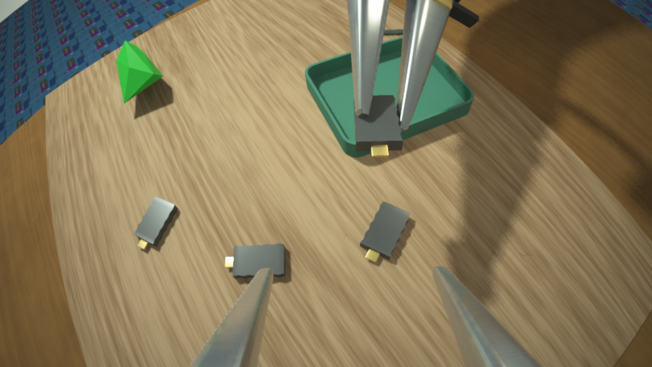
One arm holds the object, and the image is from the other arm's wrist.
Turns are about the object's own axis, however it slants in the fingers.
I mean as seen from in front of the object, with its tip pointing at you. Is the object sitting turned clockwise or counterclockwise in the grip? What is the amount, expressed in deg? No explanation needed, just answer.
counterclockwise, 28°
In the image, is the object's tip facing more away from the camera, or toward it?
toward
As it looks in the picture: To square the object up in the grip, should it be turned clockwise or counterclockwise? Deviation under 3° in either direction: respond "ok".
clockwise
